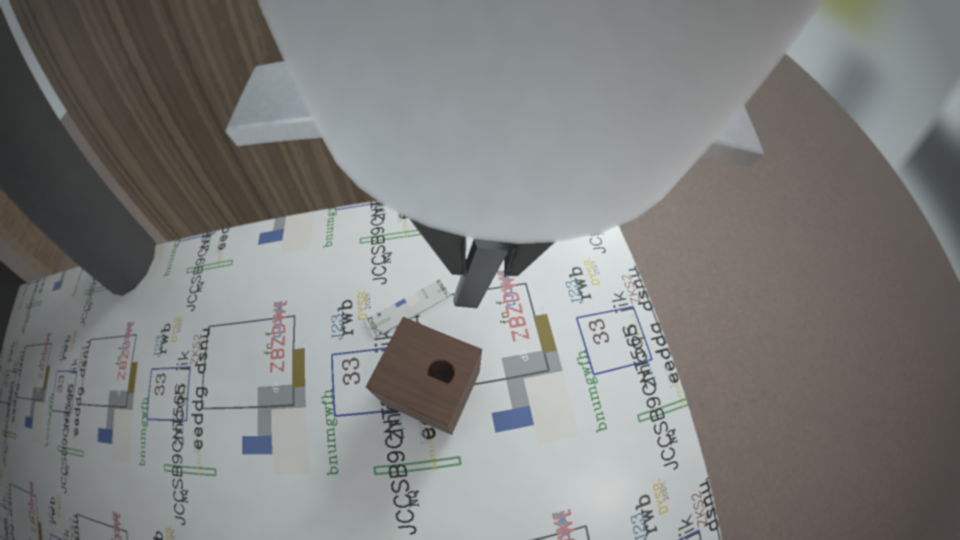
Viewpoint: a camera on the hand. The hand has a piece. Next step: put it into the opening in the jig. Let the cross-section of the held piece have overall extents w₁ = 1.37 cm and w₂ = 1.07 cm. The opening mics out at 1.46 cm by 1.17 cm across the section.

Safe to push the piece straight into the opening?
Not yet. Swing the piece's tail end 9° left and 6° farther from the camera, pivoting on its tip. Turn it 22° clockwise, as seen from its tail end. Move the piece 17 mm left and 26 mm closer to the camera. Then guide it straight in.
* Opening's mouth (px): (440, 372)
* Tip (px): (466, 300)
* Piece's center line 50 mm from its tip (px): (487, 251)
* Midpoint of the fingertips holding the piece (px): (485, 262)
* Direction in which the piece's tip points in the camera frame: [-0.19, 0.44, 0.88]
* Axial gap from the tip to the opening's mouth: 33 mm
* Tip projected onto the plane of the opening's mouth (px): (466, 325)
